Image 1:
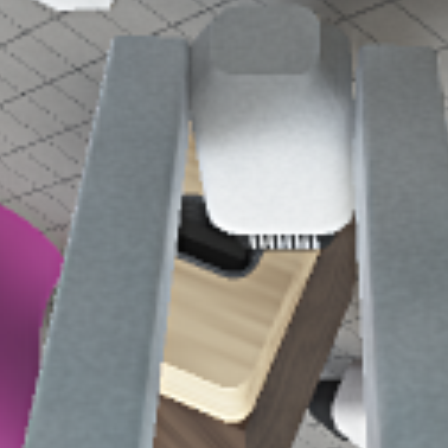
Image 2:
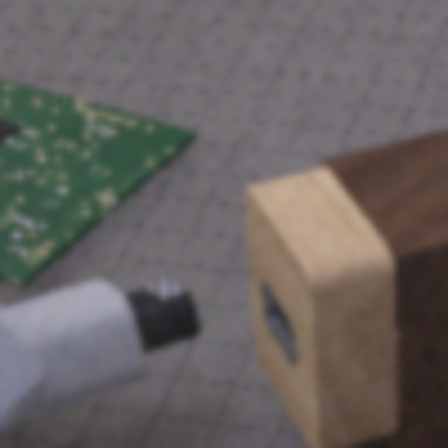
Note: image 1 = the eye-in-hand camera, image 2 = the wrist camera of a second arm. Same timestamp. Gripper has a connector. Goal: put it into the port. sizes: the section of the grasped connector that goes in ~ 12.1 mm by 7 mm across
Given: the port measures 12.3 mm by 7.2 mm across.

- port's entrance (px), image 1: (211, 235)
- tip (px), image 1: (286, 223)
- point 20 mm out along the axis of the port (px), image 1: (204, 161)
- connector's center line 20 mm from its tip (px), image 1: (276, 137)
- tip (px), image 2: (185, 306)
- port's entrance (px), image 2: (279, 323)
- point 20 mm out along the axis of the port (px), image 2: (141, 360)
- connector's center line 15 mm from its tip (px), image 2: (86, 339)
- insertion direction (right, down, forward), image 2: [0.93, -0.26, 0.25]
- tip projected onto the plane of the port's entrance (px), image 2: (254, 288)
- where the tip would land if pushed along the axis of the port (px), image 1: (286, 260)
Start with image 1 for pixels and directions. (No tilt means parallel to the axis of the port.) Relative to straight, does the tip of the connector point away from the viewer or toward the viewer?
toward
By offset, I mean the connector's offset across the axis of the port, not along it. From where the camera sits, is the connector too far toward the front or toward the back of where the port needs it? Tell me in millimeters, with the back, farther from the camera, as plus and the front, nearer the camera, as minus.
-3.8 mm
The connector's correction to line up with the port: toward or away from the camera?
Away
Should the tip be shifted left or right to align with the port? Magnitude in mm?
9.2 mm left
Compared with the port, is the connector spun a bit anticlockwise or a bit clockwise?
anticlockwise
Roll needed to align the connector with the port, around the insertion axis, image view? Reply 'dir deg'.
cw 21
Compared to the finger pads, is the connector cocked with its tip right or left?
right
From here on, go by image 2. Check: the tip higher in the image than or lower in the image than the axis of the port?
higher
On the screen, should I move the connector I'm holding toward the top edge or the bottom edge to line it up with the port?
bottom
